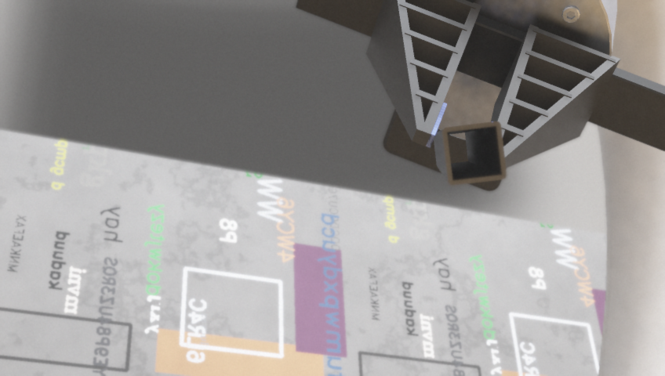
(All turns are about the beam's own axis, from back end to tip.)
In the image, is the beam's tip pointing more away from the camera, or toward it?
Toward
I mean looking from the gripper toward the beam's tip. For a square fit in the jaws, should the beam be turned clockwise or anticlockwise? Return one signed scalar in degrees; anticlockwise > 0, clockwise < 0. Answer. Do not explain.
+28.6
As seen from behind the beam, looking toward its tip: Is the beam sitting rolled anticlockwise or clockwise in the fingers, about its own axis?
Clockwise
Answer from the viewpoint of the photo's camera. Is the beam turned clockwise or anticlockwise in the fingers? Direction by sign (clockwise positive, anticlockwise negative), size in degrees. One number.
-28.6
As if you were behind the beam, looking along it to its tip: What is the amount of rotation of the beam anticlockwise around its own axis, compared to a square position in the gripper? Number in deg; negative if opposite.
-28.6
